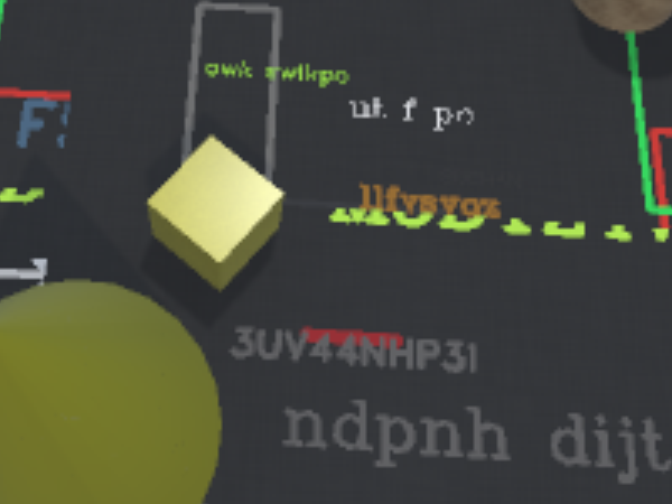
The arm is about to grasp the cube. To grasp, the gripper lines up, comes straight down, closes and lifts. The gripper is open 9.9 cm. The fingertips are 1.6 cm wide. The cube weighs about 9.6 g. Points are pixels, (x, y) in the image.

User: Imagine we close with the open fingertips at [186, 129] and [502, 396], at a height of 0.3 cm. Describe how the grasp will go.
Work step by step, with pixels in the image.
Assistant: Way in: clear.
The fingers overlap it by 1.9 cm from their tips.
They meet a corner or a slope.
That's too steep for friction to hold.
Answer: It slips out as the fingers close.
